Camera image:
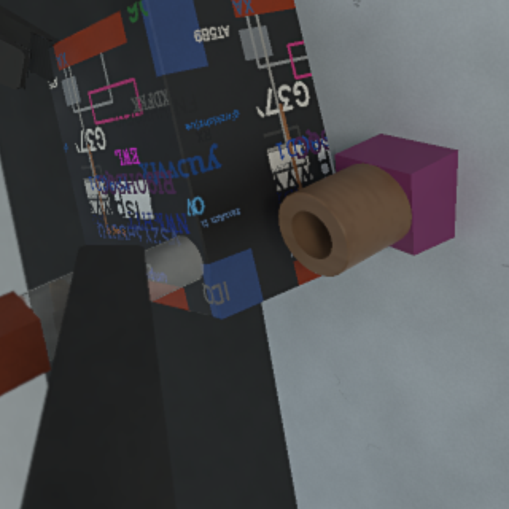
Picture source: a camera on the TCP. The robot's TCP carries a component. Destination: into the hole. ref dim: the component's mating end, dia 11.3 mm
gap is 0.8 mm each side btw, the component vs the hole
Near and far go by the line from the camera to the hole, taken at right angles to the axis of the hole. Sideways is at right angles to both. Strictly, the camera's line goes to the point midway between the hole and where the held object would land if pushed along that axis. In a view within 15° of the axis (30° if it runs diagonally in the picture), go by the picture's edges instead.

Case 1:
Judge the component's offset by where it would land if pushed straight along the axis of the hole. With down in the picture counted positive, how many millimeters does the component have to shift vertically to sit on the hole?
8.3 mm
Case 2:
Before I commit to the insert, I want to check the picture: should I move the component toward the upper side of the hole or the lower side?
Move it toward the lower side in the picture.
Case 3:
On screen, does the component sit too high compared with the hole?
Yes
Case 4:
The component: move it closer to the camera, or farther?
Closer
